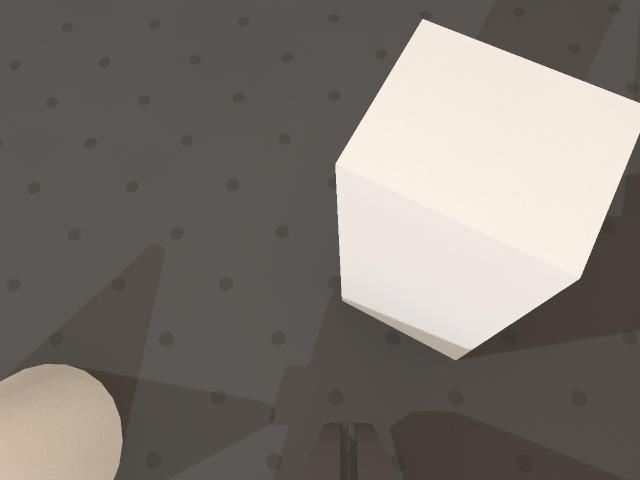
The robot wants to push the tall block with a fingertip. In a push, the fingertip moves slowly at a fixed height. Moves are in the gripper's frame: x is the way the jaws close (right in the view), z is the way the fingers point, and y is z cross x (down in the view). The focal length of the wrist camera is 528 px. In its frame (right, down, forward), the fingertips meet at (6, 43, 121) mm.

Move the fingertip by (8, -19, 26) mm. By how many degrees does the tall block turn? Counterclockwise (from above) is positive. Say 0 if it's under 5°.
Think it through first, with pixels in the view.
The push goes from (348, 428) to (380, 293).
In the view, it goes mostly up.
The center of mass is at (443, 236). Projected to the push's height, it's at (426, 271).
The push's line passes left of the center of mass.
Pushing up, left of the center of mass, turns it clockwise.
Answer: -9

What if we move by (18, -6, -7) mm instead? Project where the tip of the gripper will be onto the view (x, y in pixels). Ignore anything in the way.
(432, 438)

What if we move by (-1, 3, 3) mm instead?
(343, 427)

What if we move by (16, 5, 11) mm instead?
(413, 405)
